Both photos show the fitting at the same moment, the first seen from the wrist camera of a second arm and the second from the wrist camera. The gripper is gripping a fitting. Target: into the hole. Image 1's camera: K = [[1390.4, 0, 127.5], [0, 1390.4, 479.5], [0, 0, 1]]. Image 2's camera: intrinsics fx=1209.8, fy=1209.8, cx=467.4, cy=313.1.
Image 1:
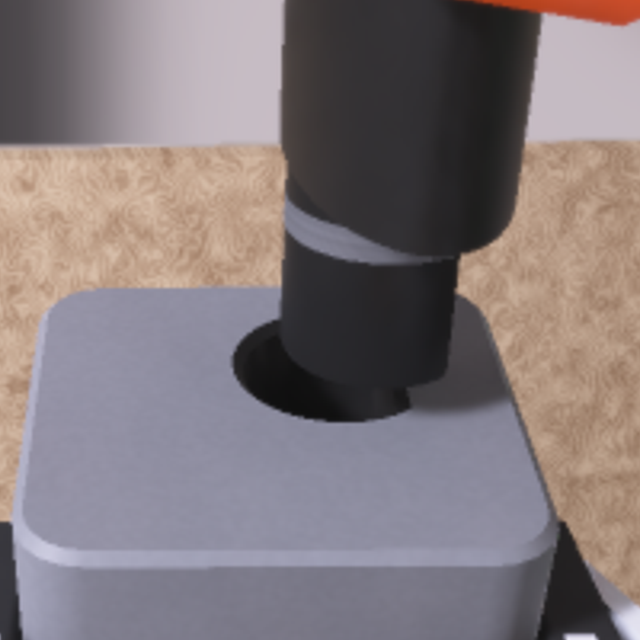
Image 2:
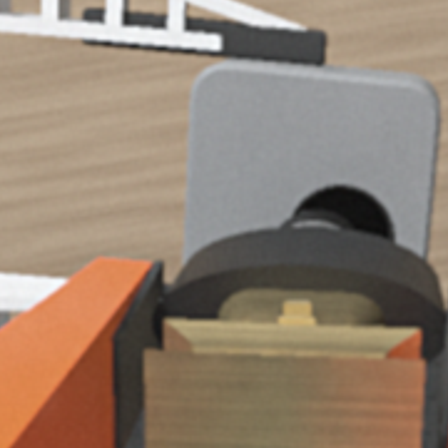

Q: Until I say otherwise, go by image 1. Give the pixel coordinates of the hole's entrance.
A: (335, 363)
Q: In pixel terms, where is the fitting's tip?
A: (375, 342)
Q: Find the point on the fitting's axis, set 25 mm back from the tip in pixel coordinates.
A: (402, 13)
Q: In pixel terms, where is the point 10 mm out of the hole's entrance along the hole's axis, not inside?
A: (344, 252)
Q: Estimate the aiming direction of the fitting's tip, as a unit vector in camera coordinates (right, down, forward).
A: [0.03, 0.82, 0.56]
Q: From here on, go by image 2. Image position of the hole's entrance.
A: (341, 238)
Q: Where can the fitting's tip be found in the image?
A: (317, 257)
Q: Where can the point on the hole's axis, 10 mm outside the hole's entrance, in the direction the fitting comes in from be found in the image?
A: (336, 251)
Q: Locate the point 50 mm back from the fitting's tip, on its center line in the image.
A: (296, 353)
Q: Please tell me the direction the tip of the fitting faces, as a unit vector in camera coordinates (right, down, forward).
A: [-0.07, -0.26, 0.96]
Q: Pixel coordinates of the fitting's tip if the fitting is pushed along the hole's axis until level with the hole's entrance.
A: (319, 251)
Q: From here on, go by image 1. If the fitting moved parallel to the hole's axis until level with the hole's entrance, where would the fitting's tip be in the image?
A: (370, 385)
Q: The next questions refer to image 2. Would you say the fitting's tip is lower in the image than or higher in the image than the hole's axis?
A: Lower
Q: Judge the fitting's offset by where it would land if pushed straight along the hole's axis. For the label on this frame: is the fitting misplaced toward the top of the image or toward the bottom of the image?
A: Bottom
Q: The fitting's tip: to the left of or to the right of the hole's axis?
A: Left
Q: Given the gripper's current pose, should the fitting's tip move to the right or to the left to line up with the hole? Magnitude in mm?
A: Right, 3 mm
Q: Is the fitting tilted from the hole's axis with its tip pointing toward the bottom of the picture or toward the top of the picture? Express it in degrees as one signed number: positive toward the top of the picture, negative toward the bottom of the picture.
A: 0
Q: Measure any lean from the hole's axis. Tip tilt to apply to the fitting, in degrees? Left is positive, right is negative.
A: -3°
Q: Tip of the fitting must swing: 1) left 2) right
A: 2
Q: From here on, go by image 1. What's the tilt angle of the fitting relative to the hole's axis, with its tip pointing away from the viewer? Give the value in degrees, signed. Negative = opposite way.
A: -3
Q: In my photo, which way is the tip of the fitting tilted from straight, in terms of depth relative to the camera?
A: Toward the camera
